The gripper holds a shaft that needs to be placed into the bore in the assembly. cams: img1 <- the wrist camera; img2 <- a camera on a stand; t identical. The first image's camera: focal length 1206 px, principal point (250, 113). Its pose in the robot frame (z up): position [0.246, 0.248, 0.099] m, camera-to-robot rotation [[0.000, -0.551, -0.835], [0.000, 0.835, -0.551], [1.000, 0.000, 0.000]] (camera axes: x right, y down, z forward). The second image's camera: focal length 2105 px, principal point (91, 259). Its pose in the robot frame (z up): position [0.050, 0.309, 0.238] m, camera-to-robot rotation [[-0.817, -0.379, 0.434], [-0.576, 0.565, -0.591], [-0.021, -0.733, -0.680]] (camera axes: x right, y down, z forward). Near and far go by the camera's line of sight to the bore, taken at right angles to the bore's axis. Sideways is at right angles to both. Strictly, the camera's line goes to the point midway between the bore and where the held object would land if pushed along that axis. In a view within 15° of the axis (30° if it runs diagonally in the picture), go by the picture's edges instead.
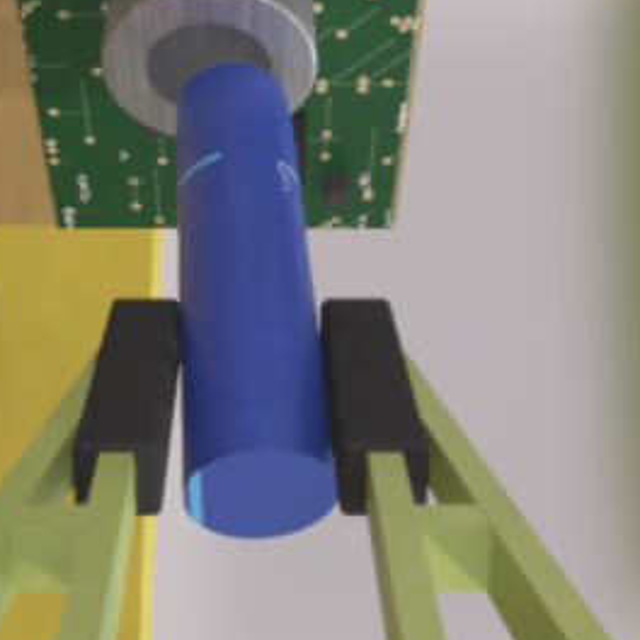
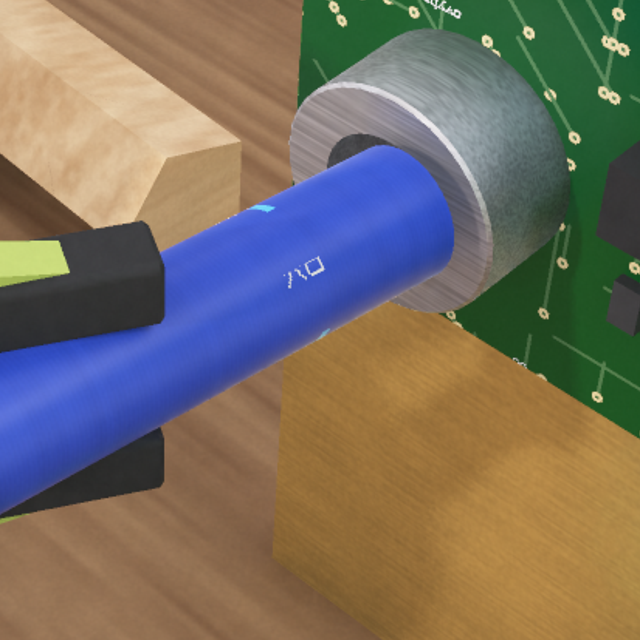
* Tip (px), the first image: (232, 108)
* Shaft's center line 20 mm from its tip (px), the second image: (253, 289)
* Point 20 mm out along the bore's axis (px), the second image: (253, 296)
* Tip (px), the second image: (401, 211)
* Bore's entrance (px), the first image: (208, 69)
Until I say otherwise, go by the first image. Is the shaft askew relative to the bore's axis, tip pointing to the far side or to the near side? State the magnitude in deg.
6° to the far side
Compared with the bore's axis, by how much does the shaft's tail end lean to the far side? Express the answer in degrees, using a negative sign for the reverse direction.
-6
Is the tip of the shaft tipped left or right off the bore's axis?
Left
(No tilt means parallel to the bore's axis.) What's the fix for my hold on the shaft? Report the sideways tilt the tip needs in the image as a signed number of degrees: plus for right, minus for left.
3°
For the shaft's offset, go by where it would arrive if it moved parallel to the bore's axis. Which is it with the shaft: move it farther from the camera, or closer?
Move it closer to the camera, 4.1 mm.
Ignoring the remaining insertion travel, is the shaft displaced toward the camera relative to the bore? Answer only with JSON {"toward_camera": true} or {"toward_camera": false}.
{"toward_camera": false}
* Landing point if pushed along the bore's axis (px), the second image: (419, 199)
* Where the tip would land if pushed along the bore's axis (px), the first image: (232, 93)
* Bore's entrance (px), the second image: (384, 201)
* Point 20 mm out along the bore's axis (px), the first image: (204, 190)
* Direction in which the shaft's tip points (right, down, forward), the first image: [-0.06, -0.64, 0.77]
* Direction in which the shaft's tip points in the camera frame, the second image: [0.79, -0.39, 0.48]
